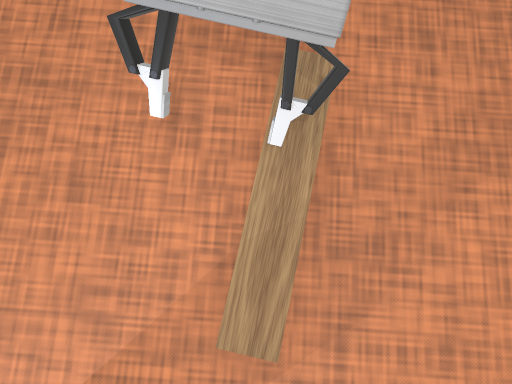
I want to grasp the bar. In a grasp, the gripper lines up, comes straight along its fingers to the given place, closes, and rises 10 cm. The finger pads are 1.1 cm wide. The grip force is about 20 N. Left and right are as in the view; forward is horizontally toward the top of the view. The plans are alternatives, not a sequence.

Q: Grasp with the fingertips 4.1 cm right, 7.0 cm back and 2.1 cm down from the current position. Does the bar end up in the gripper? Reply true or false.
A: true

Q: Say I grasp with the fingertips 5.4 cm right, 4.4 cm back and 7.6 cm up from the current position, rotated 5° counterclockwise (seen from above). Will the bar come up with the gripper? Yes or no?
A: No

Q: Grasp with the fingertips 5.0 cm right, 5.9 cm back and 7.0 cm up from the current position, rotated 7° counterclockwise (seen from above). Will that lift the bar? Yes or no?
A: No

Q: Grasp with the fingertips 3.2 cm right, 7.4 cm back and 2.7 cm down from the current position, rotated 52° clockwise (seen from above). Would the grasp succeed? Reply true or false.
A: false

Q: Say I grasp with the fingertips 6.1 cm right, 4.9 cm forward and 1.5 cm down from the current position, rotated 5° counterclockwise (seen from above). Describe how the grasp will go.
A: It's held firmly, and lifts cleanly.

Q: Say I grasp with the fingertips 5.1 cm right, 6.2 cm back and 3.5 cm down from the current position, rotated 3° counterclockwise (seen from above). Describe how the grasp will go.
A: A finger hits the table on the way in.
